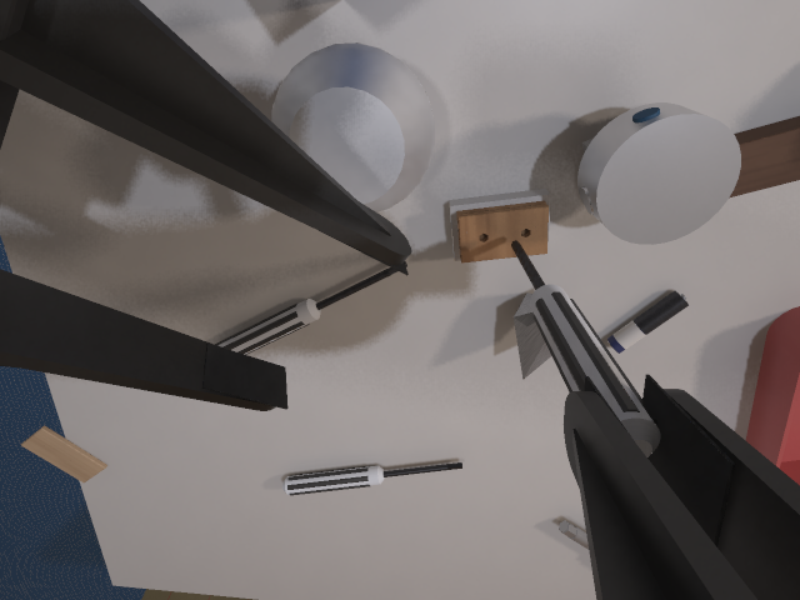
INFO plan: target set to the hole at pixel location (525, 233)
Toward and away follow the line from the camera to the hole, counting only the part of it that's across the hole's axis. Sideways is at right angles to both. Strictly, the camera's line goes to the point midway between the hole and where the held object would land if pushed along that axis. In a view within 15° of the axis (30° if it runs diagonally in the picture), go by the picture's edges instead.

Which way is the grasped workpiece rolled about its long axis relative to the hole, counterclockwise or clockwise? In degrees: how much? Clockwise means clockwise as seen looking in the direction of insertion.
Hard to tell from this view: probably between 25 deg clockwise and 14 deg counterclockwise. I'd look again from closer, or from another side.
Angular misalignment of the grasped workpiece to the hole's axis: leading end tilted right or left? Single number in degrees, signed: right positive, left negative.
-2
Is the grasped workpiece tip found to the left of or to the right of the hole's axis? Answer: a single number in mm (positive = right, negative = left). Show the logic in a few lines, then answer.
Leading end at (515, 244), hole at (525, 233)
Gap along the axis ≈ 10.9 mm
Pushed straight in, it lands at (510, 234)
Its miss has a component of 14.2 px left
Scale that way ≈ 2.21 px/mm
Offset = 14.2 / 2.21 = 6.4 mm
Answer: -6.4
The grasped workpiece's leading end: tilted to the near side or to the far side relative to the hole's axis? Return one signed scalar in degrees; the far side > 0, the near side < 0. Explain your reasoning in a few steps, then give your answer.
Leading end at (515, 244)
50 mm back along its center line: (542, 291)
If it were straight, that would be at (541, 301)
The difference has a component of 8.9 px to the near side
At about 2.34 px/mm, that's 8.9 / 2.34 = 3.8 mm
Its rear end leans asin(3.8 / 50) = 4° that way, so its leading end points to the far side
Answer: 4
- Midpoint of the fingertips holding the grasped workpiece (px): (612, 412)
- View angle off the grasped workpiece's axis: 23 deg
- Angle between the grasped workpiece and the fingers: 7 deg
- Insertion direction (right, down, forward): [0.02, -0.52, 0.86]
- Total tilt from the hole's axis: 5 deg
